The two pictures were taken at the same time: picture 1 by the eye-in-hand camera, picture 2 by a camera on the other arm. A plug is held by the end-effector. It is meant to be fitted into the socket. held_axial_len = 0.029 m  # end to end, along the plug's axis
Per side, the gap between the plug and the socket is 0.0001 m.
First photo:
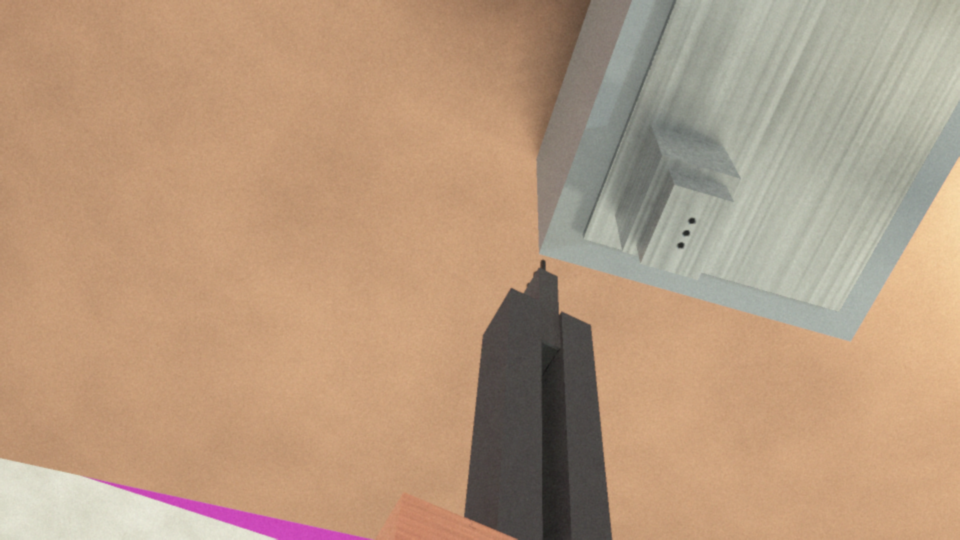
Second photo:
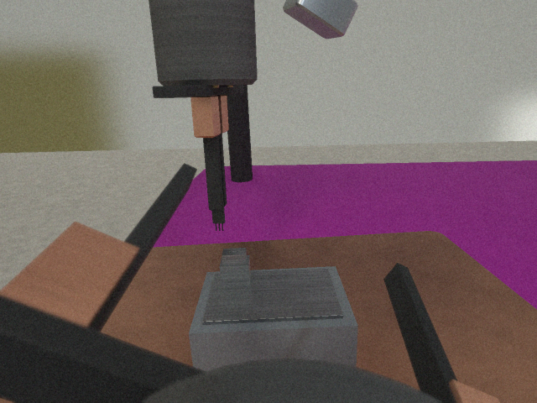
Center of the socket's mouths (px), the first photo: [686, 233]
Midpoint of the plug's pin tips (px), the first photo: [536, 273]
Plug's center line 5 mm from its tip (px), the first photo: [536, 287]
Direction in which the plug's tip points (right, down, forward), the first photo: [0.06, -0.46, 0.89]
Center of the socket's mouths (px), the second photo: [234, 251]
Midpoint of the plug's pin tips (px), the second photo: [219, 230]
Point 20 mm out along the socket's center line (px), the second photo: [232, 225]
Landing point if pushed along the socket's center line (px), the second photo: [220, 238]
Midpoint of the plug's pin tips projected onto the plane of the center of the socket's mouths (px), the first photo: [535, 257]
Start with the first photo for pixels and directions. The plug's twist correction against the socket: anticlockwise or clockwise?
The twist correction is anticlockwise.
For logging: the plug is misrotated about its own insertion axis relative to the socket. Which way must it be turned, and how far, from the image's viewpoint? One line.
counterclockwise 10 degrees
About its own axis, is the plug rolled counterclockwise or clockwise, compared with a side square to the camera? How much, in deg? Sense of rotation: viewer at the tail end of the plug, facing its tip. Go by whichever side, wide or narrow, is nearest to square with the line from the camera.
28 degrees clockwise
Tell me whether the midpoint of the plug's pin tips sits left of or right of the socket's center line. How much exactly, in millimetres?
26.9 mm left
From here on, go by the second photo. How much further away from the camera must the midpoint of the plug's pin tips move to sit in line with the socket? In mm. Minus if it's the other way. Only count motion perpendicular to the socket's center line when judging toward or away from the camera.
-25.3
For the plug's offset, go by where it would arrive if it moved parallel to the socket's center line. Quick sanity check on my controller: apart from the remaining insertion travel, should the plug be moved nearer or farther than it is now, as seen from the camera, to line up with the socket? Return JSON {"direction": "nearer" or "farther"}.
{"direction": "nearer"}
